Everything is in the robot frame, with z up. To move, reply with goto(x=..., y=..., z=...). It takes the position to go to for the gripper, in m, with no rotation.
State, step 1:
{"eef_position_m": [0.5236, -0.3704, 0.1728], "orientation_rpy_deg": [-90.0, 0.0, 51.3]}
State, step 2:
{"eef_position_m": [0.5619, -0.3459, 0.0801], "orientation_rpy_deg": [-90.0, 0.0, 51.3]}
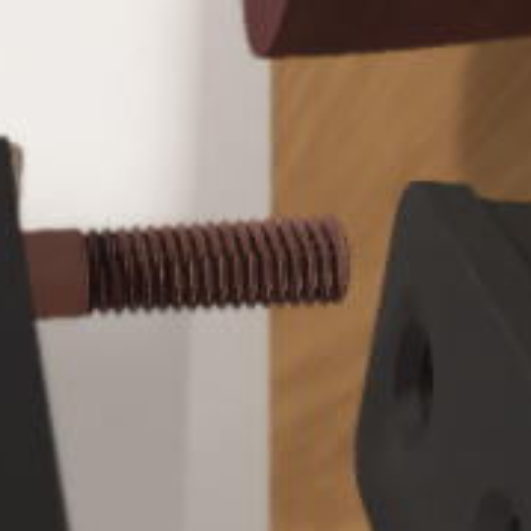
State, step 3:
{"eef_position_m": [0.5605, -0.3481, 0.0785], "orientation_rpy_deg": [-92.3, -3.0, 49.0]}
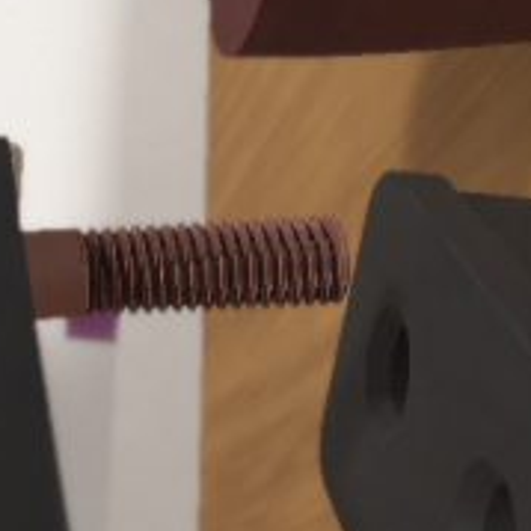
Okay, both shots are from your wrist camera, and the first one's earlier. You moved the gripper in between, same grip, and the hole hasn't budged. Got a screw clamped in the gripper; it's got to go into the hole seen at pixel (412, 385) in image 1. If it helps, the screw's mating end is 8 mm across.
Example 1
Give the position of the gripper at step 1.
[0.5236, -0.3704, 0.1728]

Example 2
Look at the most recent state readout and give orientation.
[-92.3, -3.0, 49.0]

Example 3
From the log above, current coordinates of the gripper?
[0.5605, -0.3481, 0.0785]

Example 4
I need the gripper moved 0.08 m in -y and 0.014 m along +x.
goto(x=0.5745, y=-0.4281, z=0.0785)
